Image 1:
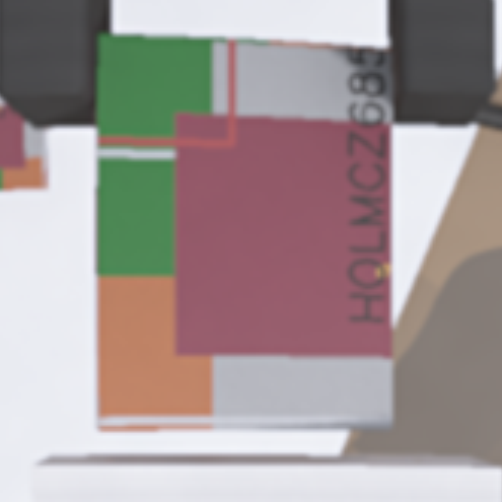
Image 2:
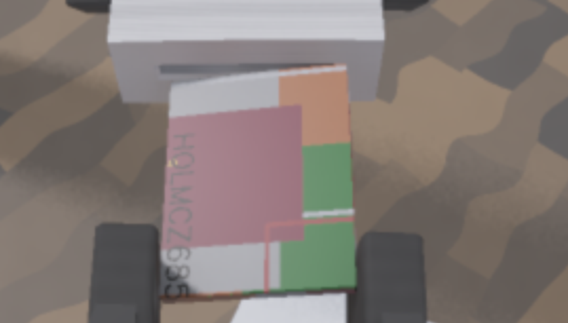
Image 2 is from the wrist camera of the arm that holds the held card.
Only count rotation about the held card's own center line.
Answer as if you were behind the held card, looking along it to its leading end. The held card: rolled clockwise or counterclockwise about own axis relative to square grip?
counterclockwise
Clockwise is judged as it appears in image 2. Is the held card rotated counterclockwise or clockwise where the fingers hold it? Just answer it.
counterclockwise
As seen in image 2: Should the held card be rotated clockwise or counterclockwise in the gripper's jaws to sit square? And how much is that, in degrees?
14 deg clockwise
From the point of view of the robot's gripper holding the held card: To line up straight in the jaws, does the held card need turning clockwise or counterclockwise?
clockwise
